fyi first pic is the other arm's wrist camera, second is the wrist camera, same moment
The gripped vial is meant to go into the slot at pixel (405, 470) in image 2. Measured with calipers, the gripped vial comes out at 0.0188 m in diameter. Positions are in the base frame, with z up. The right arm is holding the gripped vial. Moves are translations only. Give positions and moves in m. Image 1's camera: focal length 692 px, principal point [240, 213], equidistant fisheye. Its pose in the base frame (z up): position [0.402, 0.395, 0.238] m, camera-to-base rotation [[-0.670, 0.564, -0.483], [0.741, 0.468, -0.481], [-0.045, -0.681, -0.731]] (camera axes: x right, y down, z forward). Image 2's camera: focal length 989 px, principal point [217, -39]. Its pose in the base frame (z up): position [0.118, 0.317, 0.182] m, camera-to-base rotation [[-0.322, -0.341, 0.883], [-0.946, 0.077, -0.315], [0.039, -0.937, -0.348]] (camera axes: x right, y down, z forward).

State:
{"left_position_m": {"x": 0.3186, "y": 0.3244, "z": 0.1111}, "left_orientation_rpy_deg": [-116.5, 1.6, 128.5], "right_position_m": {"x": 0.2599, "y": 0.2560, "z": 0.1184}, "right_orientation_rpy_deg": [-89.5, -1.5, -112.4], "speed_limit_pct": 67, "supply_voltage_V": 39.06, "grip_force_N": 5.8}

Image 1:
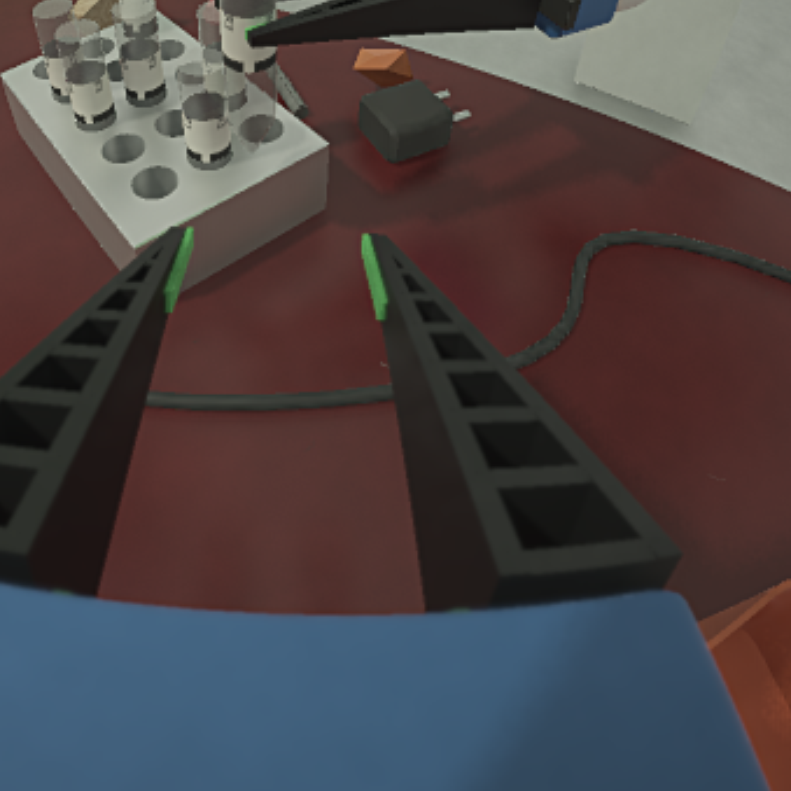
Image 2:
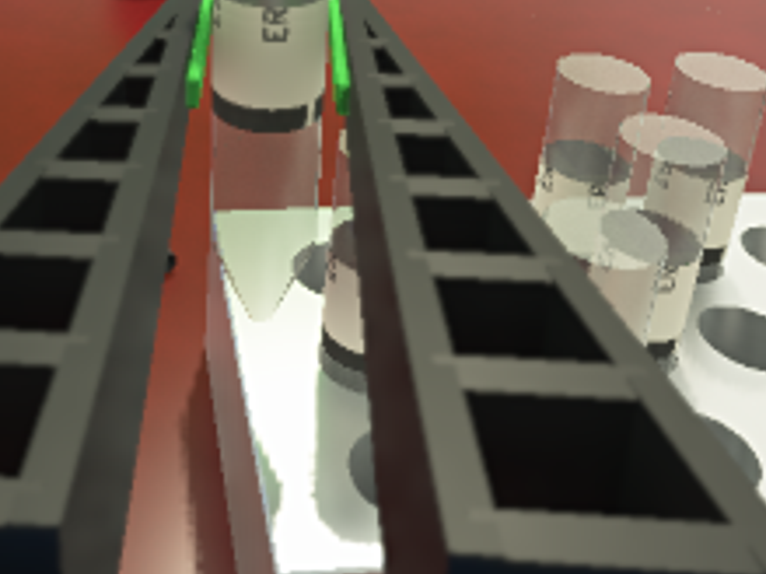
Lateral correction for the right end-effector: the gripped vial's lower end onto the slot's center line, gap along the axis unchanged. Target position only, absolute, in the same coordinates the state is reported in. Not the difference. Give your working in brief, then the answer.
Now at {"x": 0.2599, "y": 0.2560, "z": 0.1184}
Move by {"x": -0.0260, "y": -0.0180, "z": 0.0000}
x: 0.2599 - 0.0260 = 0.2339
y: 0.2560 - 0.0180 = 0.2380
z: 0.1184 + 0.0000 = 0.1184
=> {"x": 0.2339, "y": 0.2380, "z": 0.1184}
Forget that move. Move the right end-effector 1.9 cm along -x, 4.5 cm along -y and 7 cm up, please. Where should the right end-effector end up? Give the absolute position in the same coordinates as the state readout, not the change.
{"x": 0.2409, "y": 0.2110, "z": 0.1884}
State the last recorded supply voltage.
39.06 V
